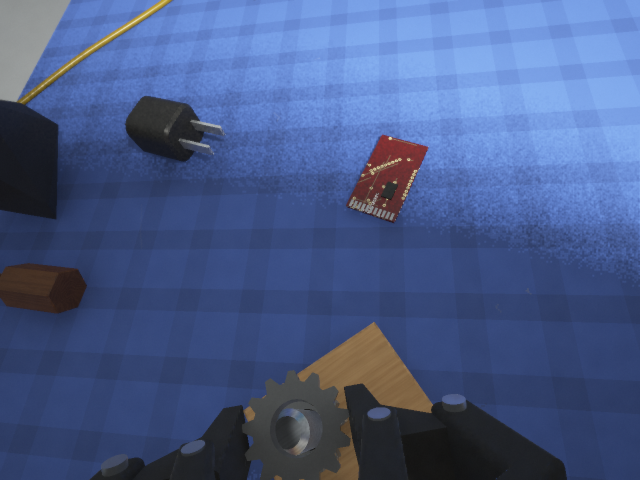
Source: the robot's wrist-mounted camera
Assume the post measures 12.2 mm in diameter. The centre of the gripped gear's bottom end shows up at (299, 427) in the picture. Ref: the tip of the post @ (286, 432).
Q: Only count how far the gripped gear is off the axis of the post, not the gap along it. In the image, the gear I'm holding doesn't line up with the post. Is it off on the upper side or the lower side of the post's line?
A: upper

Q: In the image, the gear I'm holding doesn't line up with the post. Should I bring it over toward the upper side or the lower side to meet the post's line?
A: lower

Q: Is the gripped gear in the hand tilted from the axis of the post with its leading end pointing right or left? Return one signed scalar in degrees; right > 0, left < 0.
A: -7

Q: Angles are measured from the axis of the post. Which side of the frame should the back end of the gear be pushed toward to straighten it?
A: Left

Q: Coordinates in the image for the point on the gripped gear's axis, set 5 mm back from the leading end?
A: (297, 427)

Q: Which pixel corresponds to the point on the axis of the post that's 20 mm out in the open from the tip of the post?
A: (265, 435)

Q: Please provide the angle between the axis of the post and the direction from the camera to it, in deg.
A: 14 degrees

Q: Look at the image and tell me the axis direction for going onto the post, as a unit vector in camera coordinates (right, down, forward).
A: [0.17, 0.43, 0.89]

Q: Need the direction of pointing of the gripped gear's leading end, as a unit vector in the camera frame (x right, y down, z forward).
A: [0.04, 0.45, 0.89]

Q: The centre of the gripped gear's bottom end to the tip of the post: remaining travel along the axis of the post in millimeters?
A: Can't tell exactly when looking along the axis: probably 1 to 13 mm. A look from the side would settle it.

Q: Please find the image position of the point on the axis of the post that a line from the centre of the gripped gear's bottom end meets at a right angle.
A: (283, 433)

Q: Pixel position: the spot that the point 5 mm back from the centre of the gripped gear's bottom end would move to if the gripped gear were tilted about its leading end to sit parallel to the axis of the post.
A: (295, 428)

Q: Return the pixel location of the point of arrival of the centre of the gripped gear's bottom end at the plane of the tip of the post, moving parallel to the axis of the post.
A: (302, 427)
